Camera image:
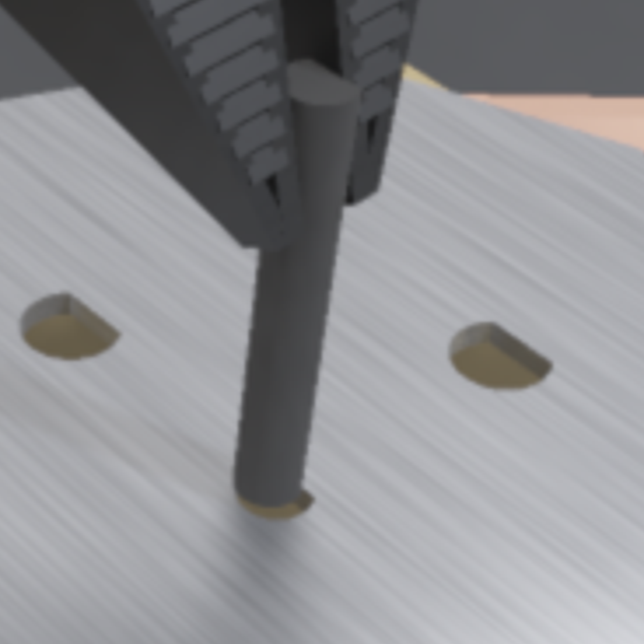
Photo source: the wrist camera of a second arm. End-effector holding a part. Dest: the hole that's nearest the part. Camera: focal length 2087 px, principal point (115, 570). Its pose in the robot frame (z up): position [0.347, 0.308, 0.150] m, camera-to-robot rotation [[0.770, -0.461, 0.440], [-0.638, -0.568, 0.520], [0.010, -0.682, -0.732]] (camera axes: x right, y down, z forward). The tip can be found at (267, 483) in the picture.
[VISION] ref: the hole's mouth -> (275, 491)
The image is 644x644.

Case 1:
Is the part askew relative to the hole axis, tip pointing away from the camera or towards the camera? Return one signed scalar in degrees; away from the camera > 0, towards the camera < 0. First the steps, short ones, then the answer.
If it were straight, the part would be seen about 46° from end-on
It's seen about 47° from end-on
Its top leans 47 - 46 = 1° away from the camera, so its tip points towards the camera
=> -1
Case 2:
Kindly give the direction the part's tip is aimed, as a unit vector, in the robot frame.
[-0.04, 0.00, -1.00]
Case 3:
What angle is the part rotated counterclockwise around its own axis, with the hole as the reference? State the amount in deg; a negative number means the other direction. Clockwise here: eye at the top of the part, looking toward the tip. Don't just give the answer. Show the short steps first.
Across its tip, its midline runs from (243, 464) to (291, 502)
Matched to the hole, that would run from (243, 463) to (291, 502)
So it's rolled about 1° counterclockwise
=> 1
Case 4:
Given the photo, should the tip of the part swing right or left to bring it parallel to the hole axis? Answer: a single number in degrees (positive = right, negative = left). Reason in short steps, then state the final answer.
Tip at (267, 483)
50 mm back along its center line: (319, 87)
If it were straight, that would be at (301, 94)
The difference has a component of 16.9 px right
At about 10.93 px/mm, that's 16.9 / 10.93 = 1.5 mm
Its top leans asin(1.5 / 50) = 2° that way, so its tip points left
=> 2
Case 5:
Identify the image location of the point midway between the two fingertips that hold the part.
(310, 219)
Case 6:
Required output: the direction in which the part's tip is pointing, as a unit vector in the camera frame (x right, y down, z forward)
[-0.04, 0.70, 0.72]
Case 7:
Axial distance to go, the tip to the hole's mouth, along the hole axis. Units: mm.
1.2 mm
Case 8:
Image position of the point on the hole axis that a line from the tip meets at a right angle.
(276, 483)
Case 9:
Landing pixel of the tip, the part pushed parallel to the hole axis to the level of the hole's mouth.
(266, 491)
